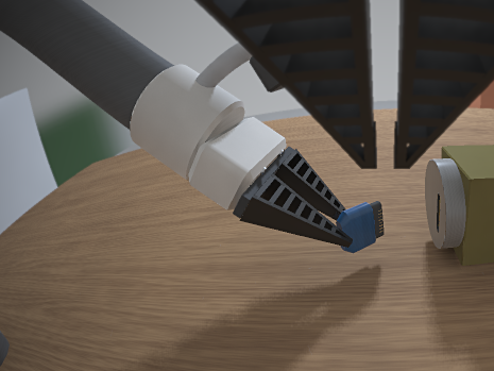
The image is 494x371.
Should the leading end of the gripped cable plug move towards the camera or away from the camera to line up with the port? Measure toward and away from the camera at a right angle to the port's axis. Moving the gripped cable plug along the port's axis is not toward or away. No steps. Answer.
Towards
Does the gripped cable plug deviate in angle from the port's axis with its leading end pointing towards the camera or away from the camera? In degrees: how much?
Away, 27 degrees
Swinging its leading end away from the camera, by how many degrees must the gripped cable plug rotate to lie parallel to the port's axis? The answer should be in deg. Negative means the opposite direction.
-27
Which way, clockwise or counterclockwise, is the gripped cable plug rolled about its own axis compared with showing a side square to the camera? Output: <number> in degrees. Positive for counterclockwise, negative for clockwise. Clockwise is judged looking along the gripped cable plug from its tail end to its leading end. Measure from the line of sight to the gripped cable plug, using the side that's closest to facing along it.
-35
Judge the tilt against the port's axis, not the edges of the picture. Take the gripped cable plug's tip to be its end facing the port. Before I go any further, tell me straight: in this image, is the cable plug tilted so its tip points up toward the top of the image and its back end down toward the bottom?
Yes
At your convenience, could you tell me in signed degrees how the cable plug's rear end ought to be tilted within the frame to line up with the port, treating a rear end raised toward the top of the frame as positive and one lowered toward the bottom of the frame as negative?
+16°
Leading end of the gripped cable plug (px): (380, 218)
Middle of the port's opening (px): (438, 212)
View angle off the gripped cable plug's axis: 61 degrees
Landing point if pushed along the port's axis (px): (433, 213)
